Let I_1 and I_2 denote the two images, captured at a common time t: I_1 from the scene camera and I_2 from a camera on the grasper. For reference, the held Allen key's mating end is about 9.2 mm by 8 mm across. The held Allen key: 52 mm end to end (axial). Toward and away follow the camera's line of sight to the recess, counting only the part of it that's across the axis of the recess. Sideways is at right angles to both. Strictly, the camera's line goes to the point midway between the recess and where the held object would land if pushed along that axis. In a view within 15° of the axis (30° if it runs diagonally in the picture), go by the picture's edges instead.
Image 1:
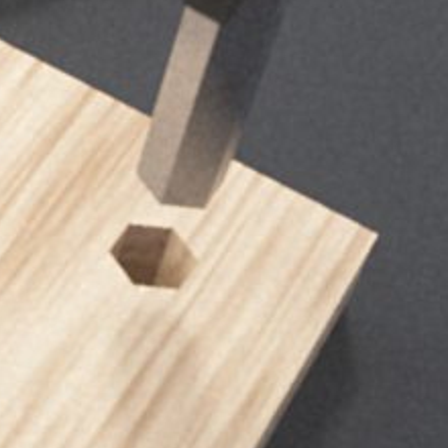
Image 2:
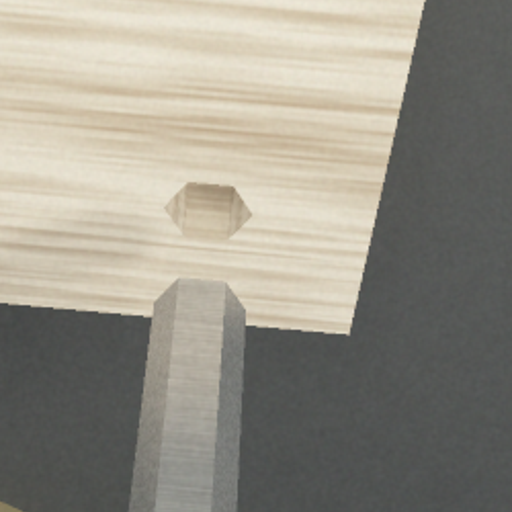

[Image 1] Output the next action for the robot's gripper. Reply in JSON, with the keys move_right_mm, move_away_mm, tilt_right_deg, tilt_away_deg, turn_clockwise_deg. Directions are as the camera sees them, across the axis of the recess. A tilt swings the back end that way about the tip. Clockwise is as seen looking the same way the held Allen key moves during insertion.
{"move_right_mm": 0.0, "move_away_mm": 0.0, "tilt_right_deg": 0, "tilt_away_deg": 0, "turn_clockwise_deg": 0}
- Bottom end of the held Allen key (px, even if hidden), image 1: (178, 181)
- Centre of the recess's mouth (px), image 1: (153, 256)
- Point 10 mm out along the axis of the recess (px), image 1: (173, 196)
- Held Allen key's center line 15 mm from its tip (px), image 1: (211, 80)
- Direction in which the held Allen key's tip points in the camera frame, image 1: [-0.09, 0.71, 0.70]
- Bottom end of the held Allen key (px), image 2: (200, 301)
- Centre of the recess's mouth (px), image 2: (208, 211)
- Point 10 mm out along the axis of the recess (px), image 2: (202, 283)
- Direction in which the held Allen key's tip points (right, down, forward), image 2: [0.06, -0.65, 0.76]
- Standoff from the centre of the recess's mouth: 12.4 mm
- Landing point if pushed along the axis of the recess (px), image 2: (208, 211)
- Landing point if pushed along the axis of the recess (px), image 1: (153, 256)
